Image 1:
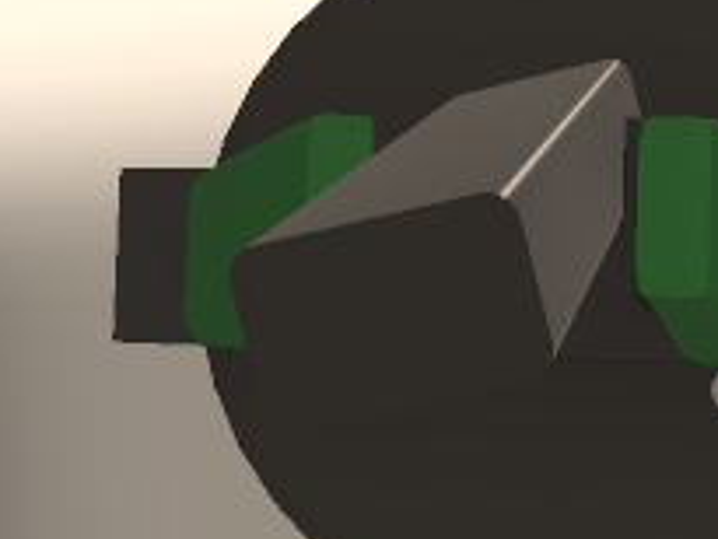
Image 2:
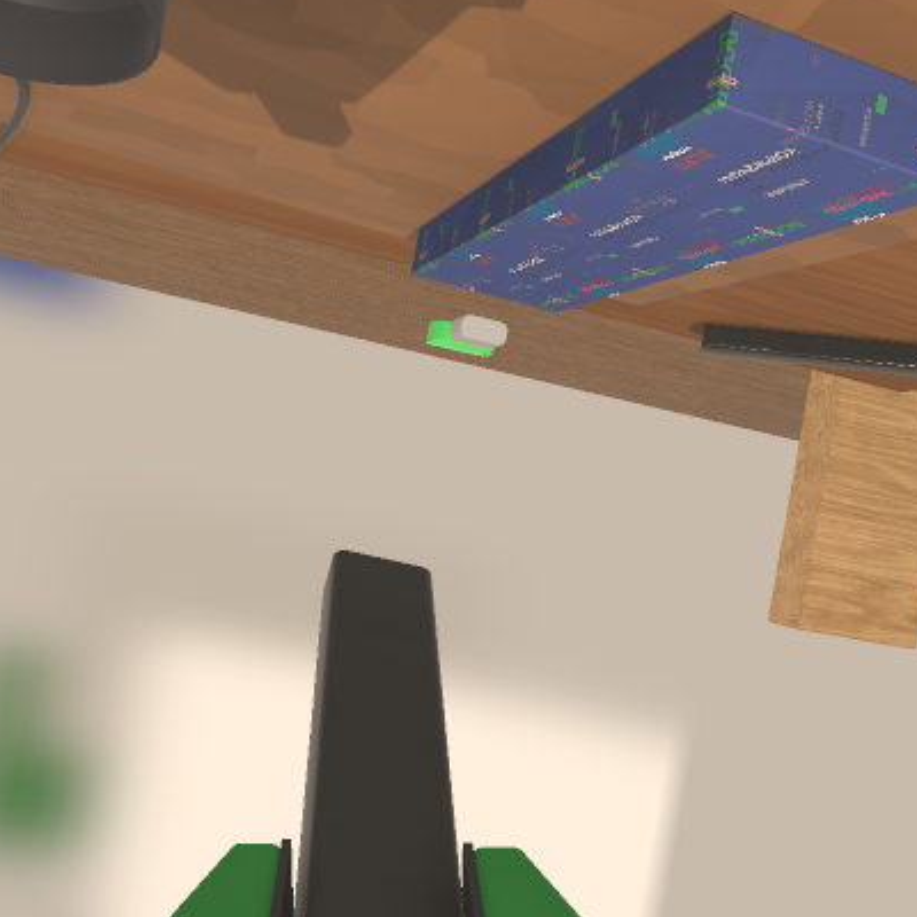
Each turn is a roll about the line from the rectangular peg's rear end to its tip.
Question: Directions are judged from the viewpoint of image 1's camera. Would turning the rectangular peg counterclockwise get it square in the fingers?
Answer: no
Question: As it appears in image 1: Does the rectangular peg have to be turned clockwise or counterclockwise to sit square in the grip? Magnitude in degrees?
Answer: clockwise, 14.5 deg
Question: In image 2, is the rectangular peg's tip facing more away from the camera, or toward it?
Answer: away
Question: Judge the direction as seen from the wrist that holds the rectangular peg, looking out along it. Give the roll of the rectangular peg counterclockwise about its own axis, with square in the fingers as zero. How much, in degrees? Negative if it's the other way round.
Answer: -14.5
